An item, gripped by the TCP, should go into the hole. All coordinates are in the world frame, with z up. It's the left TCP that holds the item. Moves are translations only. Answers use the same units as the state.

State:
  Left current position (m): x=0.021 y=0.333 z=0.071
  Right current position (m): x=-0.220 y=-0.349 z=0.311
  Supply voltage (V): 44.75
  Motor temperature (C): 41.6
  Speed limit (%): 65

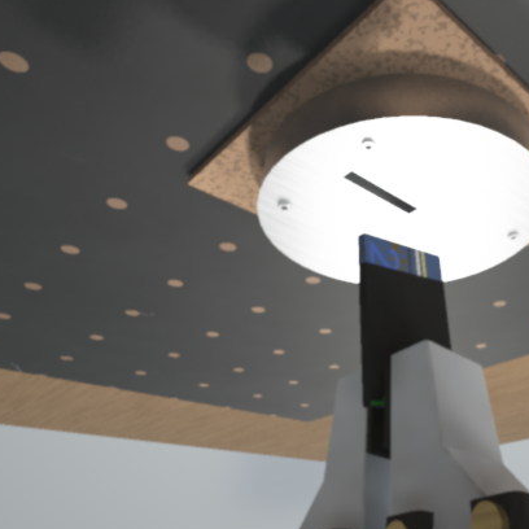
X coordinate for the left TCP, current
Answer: 0.021 m
